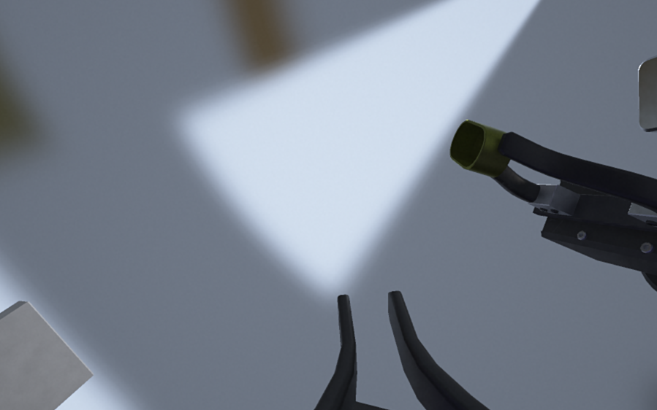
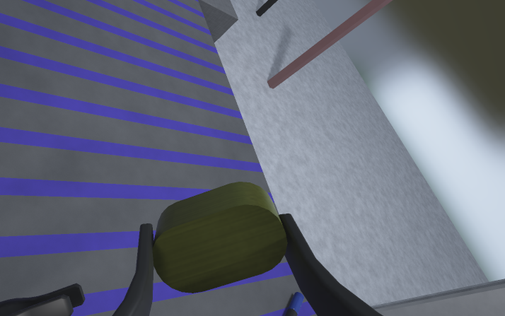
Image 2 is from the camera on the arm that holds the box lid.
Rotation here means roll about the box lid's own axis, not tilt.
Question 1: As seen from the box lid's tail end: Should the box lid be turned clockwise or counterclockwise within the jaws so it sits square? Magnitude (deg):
Clockwise, 19.1°

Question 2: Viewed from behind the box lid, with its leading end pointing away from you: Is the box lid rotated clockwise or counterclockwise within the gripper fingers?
Counterclockwise

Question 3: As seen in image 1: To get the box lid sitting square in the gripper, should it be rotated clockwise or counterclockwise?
Counterclockwise

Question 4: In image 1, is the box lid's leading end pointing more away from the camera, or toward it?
Toward

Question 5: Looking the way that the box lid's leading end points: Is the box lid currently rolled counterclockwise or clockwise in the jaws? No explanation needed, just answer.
Counterclockwise
